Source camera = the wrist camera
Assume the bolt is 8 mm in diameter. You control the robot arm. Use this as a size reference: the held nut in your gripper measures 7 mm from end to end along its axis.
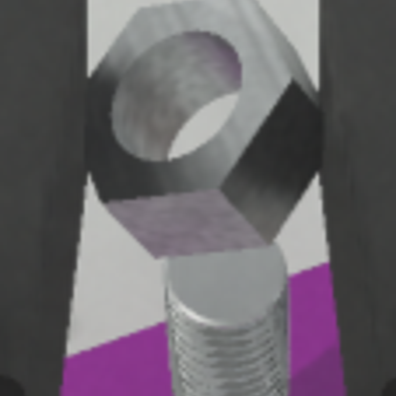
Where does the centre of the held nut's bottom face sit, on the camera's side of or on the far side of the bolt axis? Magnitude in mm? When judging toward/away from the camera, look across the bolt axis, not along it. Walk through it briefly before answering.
Bottom at (229,154), bolt at (225,268)
Gap along the axis ≈ 12.9 mm
Pushed straight on, it lands at (233,274)
Its miss has a component of 5.5 px towards the camera
Scale that way ≈ 14.21 px/mm
Offset = 5.5 / 14.21 = 0.4 mm
So: Camera's side, 0.4 mm
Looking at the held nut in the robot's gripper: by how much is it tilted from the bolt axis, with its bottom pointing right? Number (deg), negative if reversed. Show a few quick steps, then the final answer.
Bottom at (229,154)
10 mm back along its center line: (149,64)
If it were straight, that would be at (225,50)
The difference has a component of 76.4 px left
At about 17.95 px/mm, that's 76.4 / 17.95 = 4.3 mm
Its top leans asin(4.3 / 10) = 25° that way, so its bottom points right
So: 25
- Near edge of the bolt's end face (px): (227,324)
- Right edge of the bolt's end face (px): (286,266)
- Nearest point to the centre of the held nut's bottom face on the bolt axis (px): (220,149)
